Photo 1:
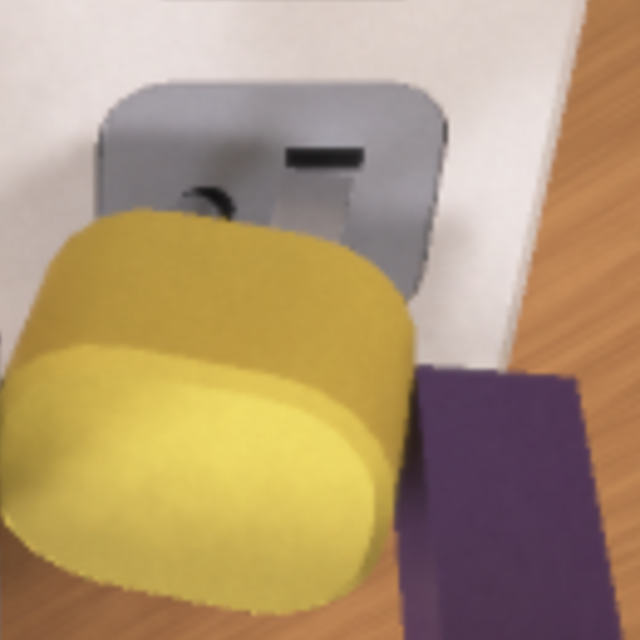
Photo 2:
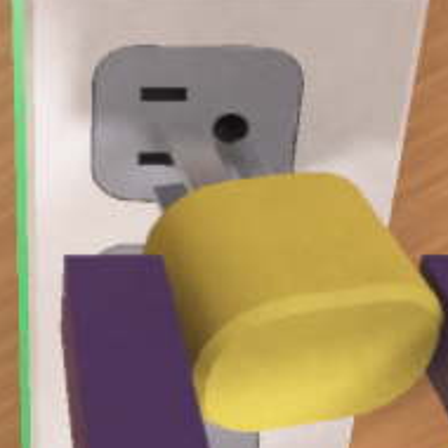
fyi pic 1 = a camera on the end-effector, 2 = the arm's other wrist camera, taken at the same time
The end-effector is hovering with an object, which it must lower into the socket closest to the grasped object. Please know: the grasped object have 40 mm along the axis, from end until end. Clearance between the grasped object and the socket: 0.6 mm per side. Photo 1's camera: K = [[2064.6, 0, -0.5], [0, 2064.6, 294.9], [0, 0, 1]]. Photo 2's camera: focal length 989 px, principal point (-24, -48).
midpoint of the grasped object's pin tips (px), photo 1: (256, 224)
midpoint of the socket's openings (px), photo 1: (265, 210)
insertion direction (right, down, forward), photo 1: [0.00, -0.66, 0.75]
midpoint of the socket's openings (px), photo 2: (193, 127)
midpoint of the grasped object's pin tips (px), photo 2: (204, 152)
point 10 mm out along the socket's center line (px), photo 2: (201, 165)
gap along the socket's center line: 0.42 cm
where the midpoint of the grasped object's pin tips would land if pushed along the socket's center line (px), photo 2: (201, 136)
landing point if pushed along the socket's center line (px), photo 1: (252, 196)
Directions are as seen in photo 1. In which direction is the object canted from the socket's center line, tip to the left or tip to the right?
right
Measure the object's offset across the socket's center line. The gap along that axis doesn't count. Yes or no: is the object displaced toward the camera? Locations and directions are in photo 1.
Yes
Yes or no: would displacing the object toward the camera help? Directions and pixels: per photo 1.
No
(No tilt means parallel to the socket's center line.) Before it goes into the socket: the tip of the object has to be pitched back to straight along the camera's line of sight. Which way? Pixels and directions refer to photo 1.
Toward the lens
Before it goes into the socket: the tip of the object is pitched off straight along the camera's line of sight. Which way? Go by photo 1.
Away from the lens
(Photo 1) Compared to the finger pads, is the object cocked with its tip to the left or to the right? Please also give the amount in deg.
9.7° right
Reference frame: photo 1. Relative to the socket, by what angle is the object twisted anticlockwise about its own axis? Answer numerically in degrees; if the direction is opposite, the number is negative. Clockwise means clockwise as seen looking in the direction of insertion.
-2.0
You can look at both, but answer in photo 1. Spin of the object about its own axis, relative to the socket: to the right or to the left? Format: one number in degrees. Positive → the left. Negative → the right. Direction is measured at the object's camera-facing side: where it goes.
-2.0
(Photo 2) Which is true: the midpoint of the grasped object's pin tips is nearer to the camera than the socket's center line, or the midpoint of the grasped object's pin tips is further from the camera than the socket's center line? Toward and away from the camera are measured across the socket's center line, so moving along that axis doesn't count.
further
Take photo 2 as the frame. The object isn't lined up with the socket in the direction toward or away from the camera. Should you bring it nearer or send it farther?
Nearer
